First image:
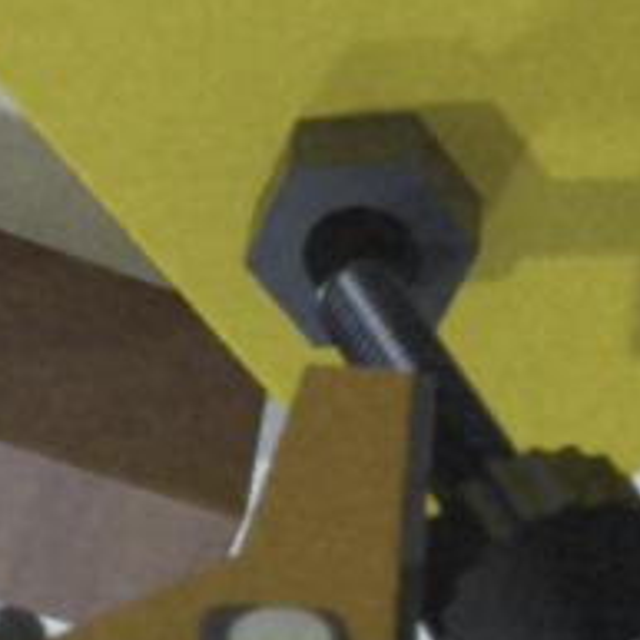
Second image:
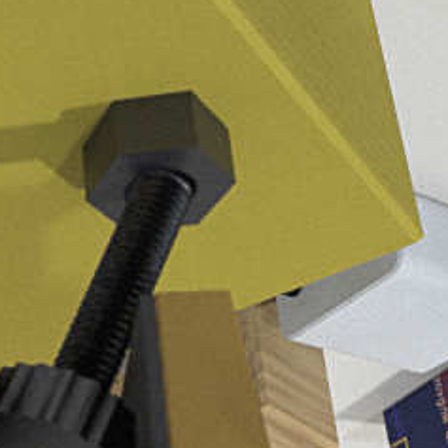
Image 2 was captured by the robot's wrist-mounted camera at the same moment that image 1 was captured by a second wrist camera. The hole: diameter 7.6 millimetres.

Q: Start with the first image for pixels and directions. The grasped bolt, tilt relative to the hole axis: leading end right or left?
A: Left

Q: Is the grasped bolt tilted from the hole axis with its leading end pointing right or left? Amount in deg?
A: 24 degrees left

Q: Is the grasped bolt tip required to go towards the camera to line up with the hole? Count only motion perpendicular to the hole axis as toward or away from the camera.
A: Yes

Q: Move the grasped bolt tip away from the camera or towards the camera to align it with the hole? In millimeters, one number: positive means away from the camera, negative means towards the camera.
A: -2
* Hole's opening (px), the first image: [361, 257]
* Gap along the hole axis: 1 mm
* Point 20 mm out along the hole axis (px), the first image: [340, 434]
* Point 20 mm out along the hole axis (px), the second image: [178, 366]
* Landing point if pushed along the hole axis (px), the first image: [358, 286]
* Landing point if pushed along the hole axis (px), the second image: [163, 178]
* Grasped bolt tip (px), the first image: [356, 296]
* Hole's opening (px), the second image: [160, 191]
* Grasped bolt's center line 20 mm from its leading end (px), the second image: [94, 350]
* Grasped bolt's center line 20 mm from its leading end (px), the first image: [478, 479]
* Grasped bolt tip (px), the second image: [165, 189]
